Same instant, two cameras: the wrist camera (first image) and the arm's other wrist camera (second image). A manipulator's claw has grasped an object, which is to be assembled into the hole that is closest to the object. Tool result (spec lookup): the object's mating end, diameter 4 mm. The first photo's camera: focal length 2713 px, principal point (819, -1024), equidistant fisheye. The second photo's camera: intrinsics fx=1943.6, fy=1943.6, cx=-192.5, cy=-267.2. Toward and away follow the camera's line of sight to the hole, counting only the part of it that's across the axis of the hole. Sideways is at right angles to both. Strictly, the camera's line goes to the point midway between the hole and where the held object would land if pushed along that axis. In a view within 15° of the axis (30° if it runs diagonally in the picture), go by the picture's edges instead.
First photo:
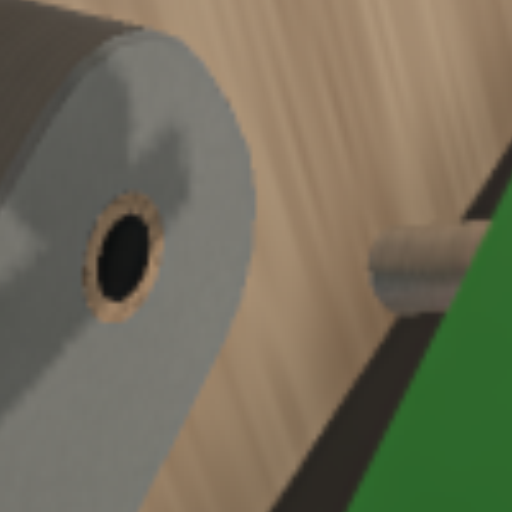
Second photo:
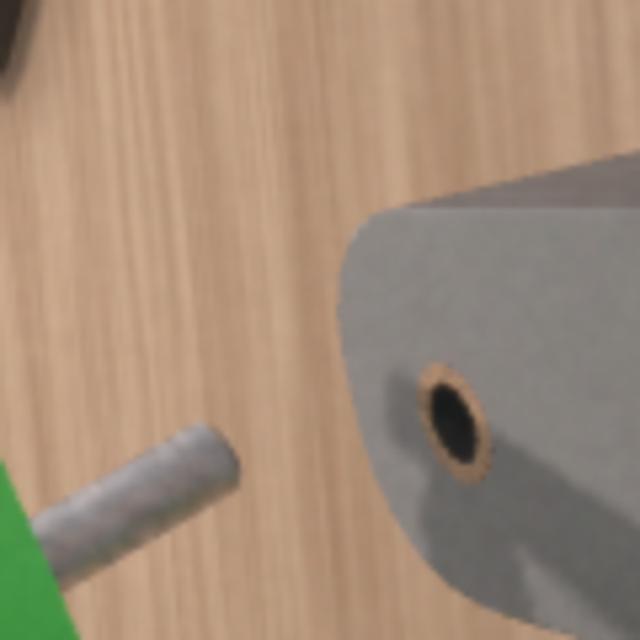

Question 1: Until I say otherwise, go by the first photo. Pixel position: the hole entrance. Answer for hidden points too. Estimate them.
(123, 257)

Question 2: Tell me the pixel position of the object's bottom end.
(386, 270)

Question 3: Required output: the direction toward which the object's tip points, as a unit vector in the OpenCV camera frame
[-0.88, 0.29, 0.38]

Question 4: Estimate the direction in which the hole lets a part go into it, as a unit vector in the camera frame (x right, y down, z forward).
[-0.93, -0.01, 0.36]

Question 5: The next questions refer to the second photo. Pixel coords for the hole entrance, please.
(453, 422)

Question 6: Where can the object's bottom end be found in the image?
(226, 449)

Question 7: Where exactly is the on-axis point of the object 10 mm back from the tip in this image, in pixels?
(67, 543)

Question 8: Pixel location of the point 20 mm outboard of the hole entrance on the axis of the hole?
(122, 514)

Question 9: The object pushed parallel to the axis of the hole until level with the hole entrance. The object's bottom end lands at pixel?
(415, 398)

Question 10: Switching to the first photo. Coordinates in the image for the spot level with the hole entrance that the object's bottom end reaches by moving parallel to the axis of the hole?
(161, 212)

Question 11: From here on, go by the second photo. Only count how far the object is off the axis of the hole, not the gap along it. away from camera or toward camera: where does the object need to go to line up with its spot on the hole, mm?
toward camera, 2.9 mm

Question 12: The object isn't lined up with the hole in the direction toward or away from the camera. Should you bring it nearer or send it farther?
Nearer

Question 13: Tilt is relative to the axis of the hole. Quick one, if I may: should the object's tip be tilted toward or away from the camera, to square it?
Away

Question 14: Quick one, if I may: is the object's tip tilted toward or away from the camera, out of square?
Toward

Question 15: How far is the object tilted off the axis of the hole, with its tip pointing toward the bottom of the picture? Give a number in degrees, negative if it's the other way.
-13.6

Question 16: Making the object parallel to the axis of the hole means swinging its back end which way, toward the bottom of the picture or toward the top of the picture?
up

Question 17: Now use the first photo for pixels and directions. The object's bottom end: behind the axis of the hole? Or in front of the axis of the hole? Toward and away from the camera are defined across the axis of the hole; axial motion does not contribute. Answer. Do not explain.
behind

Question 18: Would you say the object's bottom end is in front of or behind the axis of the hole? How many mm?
behind, 2.2 mm

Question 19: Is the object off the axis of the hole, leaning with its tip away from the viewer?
yes

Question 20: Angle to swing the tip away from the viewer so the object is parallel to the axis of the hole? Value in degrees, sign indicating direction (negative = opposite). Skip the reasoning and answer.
-11.5
